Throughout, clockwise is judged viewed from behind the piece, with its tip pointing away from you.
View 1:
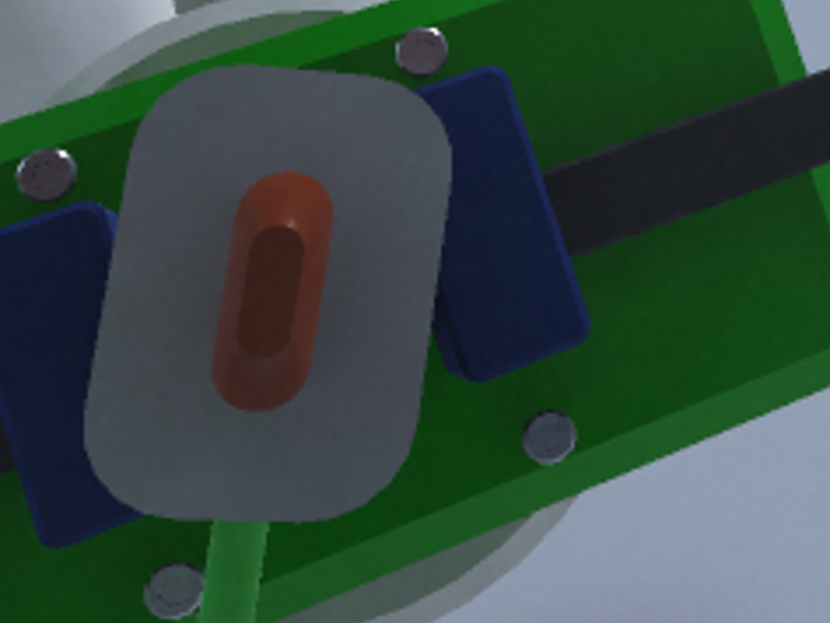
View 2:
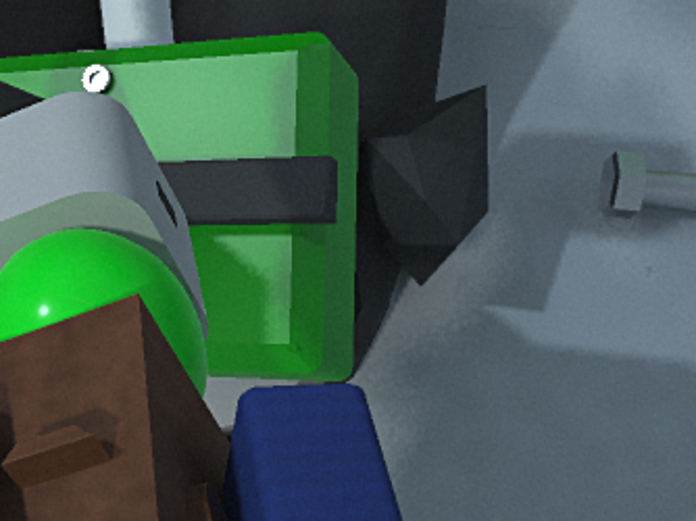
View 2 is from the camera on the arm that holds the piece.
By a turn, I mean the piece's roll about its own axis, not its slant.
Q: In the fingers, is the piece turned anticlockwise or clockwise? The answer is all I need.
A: Anticlockwise
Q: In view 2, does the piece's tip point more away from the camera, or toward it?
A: Away
